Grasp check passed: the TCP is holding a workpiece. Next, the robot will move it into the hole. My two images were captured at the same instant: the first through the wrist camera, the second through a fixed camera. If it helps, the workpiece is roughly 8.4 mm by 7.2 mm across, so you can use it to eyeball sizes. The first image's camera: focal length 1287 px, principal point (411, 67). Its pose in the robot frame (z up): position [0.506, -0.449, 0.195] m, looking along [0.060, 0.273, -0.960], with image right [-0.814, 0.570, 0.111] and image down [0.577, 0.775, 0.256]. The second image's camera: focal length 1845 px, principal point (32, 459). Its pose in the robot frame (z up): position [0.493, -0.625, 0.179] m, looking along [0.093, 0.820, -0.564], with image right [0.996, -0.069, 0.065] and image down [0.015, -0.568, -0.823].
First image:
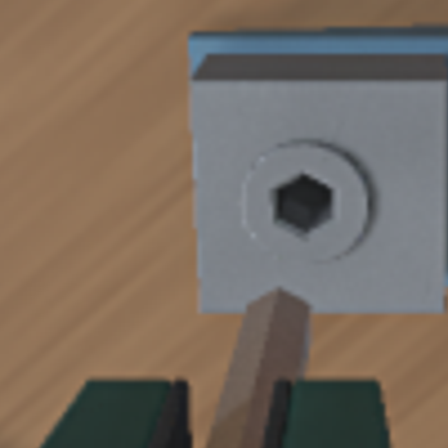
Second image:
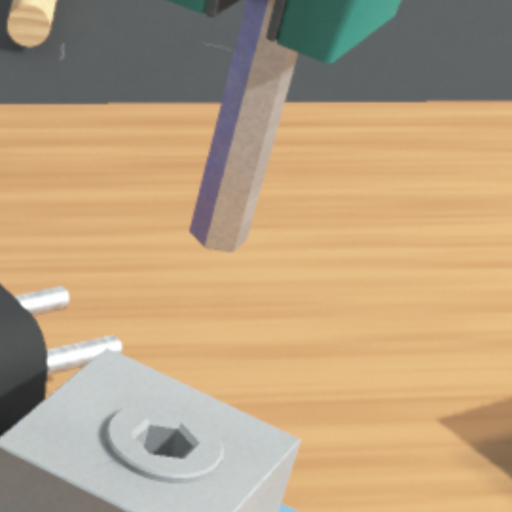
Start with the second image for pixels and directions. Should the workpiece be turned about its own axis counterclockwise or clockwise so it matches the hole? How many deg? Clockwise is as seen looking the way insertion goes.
0.0 degrees

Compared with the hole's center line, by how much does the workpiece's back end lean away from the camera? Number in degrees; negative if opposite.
-0.2
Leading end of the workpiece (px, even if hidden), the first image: (280, 319)
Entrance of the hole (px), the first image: (305, 205)
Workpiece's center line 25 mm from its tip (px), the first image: (253, 435)
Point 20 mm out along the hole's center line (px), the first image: (292, 262)
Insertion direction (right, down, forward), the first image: [0.00, -0.26, 0.97]
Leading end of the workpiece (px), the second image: (217, 239)
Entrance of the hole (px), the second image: (165, 437)
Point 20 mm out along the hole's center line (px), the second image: (193, 330)
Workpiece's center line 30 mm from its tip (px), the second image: (267, 45)
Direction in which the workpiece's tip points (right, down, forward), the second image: [-0.16, 0.78, 0.61]
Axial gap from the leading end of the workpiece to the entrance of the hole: 35.8 mm
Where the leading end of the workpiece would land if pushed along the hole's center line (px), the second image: (165, 437)
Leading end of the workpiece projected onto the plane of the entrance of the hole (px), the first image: (305, 205)
